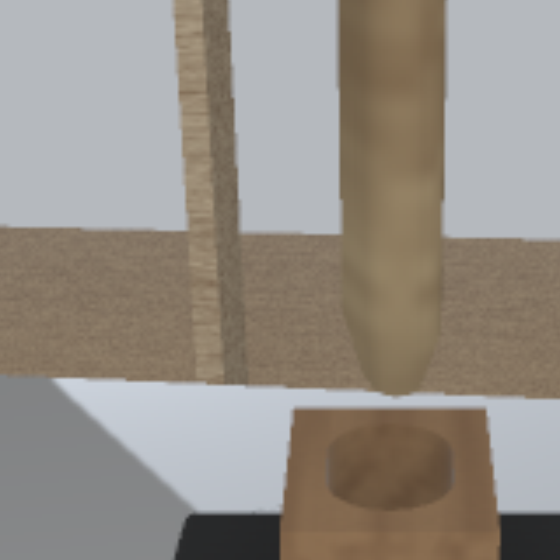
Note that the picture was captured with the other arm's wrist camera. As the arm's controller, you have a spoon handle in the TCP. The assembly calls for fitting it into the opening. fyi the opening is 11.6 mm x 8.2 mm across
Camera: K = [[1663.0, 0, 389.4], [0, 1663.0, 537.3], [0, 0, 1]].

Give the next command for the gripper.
Roll the spoon handle 21.8 degrees clockwise, as seen from its back end. Then slide it straight in.
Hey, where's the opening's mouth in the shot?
[389, 465]
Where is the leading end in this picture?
[391, 379]
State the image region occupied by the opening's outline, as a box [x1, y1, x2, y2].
[325, 424, 454, 510]
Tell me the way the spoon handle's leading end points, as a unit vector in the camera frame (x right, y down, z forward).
[0.00, 0.86, 0.51]
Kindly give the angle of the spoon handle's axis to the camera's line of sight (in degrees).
64.6 degrees
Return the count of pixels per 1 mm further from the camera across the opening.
7.4
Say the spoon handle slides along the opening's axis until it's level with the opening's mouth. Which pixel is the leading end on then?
[391, 462]
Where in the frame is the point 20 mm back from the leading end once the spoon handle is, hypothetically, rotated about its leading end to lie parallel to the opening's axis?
[391, 57]
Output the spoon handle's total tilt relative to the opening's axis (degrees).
0.0 degrees
